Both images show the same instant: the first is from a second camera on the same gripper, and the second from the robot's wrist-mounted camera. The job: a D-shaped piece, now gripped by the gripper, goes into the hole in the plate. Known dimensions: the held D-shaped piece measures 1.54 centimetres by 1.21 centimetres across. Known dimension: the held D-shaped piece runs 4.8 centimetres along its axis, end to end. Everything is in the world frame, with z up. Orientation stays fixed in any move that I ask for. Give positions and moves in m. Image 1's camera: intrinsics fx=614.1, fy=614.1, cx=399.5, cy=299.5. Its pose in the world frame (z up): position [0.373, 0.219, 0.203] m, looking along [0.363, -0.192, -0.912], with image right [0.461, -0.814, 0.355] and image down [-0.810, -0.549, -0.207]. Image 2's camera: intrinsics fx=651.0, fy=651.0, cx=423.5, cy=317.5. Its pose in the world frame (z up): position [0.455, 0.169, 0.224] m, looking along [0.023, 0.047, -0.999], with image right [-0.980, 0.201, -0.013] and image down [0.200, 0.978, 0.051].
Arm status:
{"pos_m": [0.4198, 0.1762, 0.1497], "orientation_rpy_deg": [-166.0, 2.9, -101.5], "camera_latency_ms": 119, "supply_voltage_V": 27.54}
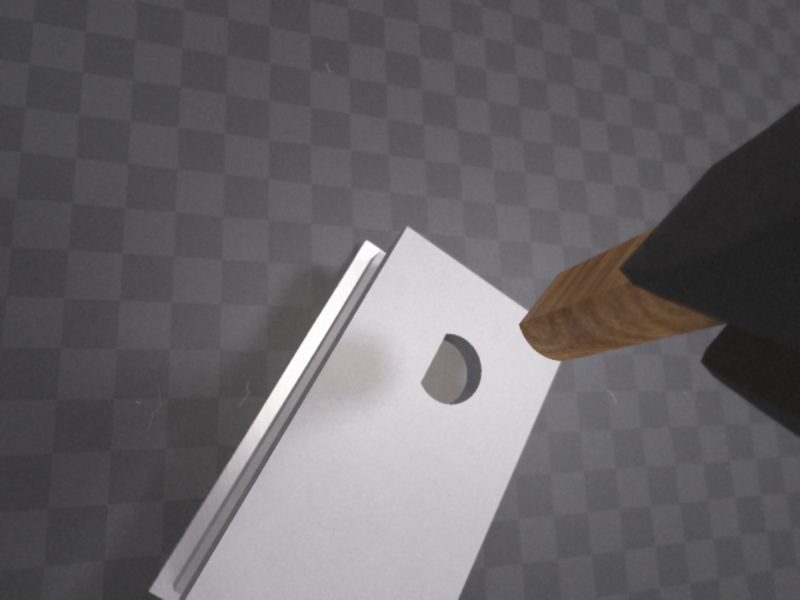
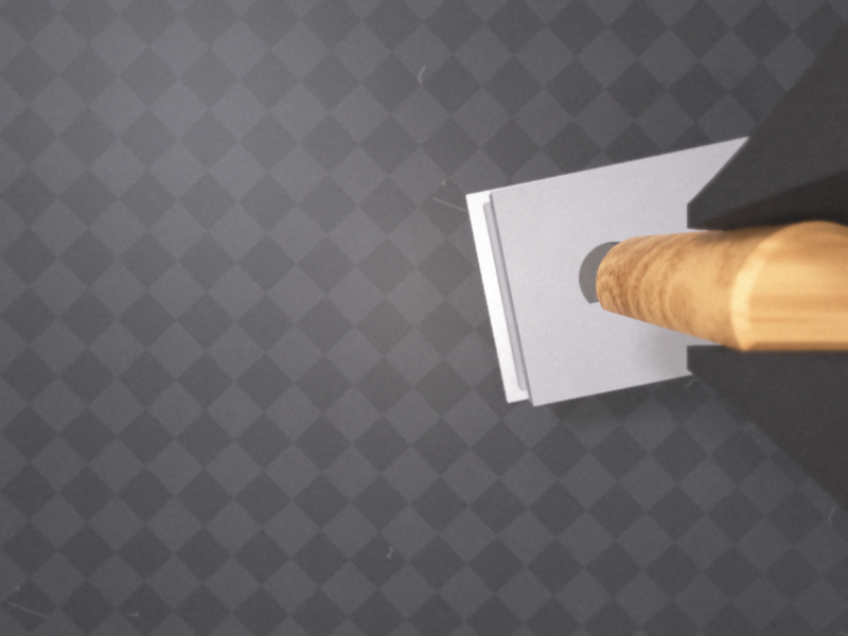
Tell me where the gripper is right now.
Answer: [0.4198, 0.1762, 0.1497]
